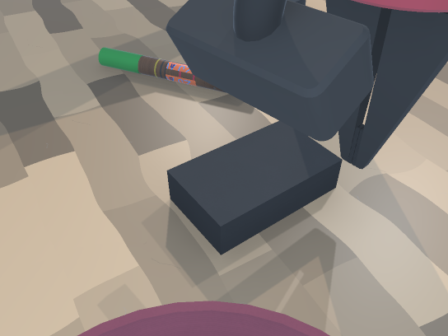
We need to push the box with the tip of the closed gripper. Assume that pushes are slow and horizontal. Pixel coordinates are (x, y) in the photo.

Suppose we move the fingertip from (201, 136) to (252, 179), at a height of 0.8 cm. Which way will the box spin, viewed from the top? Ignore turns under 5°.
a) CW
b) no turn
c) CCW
b
